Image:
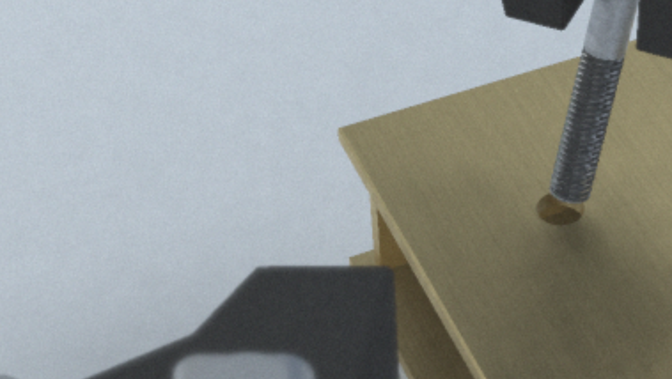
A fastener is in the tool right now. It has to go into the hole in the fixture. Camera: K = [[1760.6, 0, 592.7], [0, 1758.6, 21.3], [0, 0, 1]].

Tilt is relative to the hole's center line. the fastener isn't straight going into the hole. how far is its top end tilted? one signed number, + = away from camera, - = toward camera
+10°
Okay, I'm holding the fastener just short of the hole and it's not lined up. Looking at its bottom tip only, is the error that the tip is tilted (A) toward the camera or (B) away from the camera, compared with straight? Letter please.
A
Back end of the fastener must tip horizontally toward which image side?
Left
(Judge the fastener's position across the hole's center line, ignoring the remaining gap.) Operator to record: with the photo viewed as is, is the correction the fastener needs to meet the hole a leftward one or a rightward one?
Leftward
